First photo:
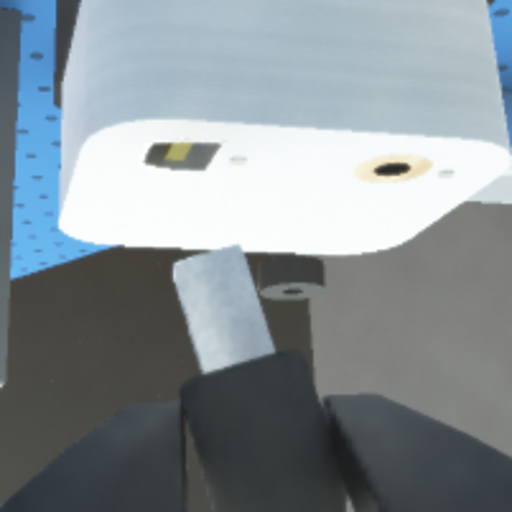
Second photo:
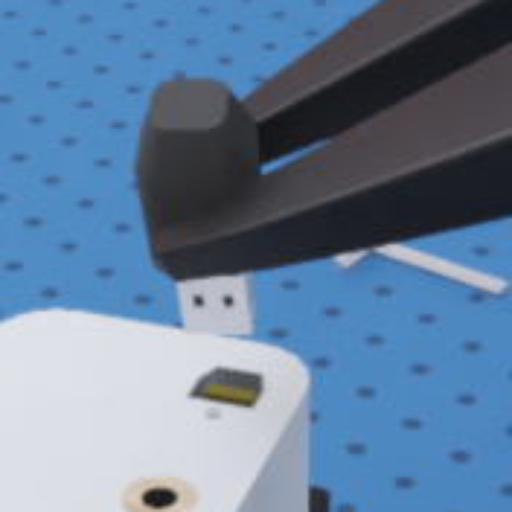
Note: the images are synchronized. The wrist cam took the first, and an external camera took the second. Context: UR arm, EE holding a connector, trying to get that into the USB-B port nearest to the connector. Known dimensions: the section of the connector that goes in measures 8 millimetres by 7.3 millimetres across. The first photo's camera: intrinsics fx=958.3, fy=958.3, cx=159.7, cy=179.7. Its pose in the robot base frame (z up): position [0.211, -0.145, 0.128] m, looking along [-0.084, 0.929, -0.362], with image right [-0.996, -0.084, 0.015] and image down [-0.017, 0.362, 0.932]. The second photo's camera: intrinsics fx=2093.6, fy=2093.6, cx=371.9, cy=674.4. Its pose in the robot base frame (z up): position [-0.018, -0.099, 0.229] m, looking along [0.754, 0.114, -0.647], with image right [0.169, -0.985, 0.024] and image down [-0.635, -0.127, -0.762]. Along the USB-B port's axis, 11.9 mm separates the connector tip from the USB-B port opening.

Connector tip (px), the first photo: (205, 260)
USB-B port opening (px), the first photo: (179, 155)
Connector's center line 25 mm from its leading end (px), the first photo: (277, 497)
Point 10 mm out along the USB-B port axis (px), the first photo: (181, 241)
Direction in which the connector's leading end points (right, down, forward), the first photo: [-0.27, -0.92, 0.30]
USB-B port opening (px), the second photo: (230, 386)
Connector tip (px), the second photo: (221, 313)
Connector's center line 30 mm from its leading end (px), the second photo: (191, 117)
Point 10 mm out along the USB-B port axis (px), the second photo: (228, 317)
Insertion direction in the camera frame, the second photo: [-0.02, 0.76, 0.65]
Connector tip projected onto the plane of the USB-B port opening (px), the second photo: (223, 397)
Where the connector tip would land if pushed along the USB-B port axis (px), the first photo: (201, 156)
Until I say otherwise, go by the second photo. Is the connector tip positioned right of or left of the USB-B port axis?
Left
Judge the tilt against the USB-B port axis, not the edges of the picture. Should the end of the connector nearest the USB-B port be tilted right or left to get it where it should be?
left
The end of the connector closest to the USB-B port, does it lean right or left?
It leans right.
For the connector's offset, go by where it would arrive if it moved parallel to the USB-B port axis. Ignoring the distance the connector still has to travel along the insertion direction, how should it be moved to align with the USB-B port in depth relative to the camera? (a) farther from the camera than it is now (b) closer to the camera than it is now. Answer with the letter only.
a
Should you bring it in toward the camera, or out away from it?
Out away from it
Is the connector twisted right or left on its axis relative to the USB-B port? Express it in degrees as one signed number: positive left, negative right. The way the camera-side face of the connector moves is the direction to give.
-13
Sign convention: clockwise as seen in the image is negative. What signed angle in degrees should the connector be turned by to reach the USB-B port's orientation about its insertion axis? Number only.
-13
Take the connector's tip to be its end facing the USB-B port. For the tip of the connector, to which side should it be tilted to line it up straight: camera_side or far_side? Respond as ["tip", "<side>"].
["tip", "camera_side"]
